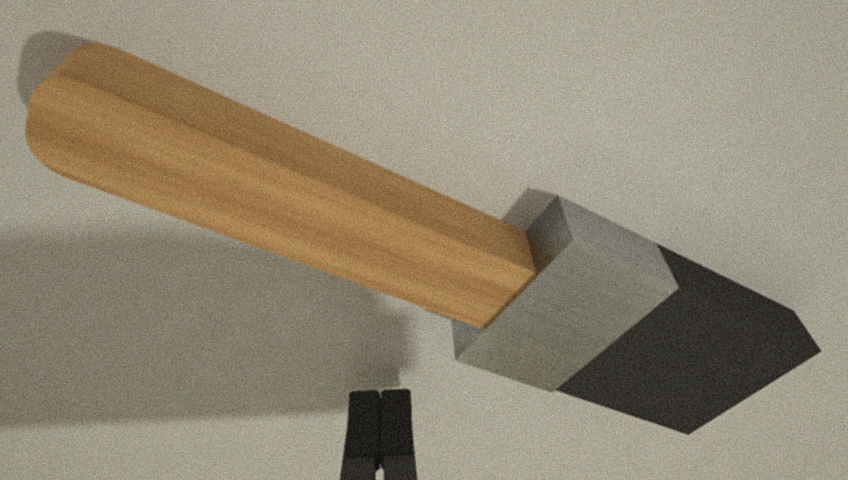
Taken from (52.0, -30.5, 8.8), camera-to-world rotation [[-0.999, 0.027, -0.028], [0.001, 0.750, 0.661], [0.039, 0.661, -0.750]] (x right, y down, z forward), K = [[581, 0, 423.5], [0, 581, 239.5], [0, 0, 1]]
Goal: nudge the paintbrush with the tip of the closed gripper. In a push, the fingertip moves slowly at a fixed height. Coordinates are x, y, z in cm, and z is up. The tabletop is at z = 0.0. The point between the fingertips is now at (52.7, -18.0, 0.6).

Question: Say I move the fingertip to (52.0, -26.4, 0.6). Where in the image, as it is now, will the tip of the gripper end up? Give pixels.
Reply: (401, 82)

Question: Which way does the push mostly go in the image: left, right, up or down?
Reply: up

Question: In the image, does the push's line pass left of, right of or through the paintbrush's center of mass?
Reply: Left of it

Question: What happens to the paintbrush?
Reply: It slides, and turns clockwise by about 30° (seen from above).
